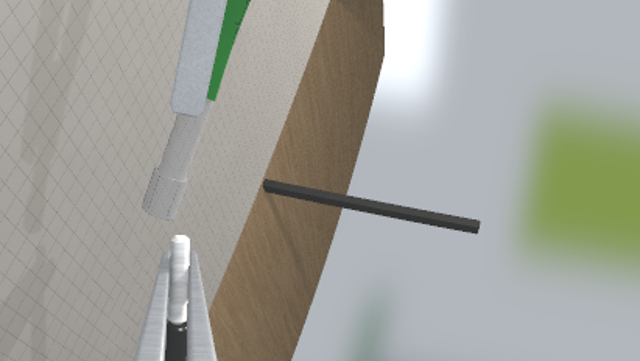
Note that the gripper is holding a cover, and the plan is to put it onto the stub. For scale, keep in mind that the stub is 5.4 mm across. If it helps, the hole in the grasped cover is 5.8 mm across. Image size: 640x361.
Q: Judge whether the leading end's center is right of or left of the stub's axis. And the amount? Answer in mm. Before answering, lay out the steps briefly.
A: Leading end at [157, 212], stub at [180, 236]
Gap along the axis ≈ 6.6 mm
Pushed straight on, it lands at [157, 235]
Its miss has a component of 23.4 px left
Scale that way ≈ 3.59 px/mm
Offset = 23.4 / 3.59 = 6.5 mm
So: left, 6.5 mm

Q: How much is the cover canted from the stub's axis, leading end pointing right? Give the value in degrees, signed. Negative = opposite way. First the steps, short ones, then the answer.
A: Leading end at [157, 212]
50 mm back along its center line: [219, 40]
If it were straight, that would be at [164, 30]
The difference has a component of 55.1 px right
At about 3.76 px/mm, that's 55.1 / 3.76 = 14.7 mm
Its rear end leans asin(14.7 / 50) = 17° that way, so its leading end points left
So: -17

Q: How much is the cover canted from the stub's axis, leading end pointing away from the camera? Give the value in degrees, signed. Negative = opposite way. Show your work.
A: If it were straight, the cover would be seen about 78° from end-on
It's seen about 71° from end-on
Its rear end leans 78 - 71 = 7° towards the camera, so its leading end points away from the camera
So: 7

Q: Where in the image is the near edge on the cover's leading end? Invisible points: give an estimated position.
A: [156, 218]

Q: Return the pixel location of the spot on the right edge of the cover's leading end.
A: [174, 217]

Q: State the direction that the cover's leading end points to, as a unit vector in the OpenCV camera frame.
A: [-0.33, 0.93, 0.18]

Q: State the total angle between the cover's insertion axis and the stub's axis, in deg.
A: 19°
